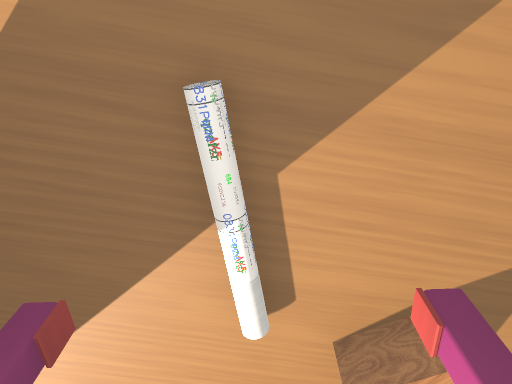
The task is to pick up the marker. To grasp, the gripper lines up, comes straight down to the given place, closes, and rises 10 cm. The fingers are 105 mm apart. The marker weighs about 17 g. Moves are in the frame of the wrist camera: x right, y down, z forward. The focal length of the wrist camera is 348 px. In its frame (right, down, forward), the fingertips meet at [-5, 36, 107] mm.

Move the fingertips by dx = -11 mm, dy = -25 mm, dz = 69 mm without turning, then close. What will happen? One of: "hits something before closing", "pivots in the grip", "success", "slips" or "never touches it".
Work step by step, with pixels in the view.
Open fingertips: [121, 218] and [327, 209]
Their height above the table: 5 mm
Way in: clear.
The fingers overlap it by 11 mm from their tips.
Width at the pads: 16 mm
Once gripped, the pads press on it about 5° from head-on.
Weight: about 17 g
Center of mass: [233, 227], 6 mm horizontally from the middle of where it's gripped
The pads can hold that.
Answer: success
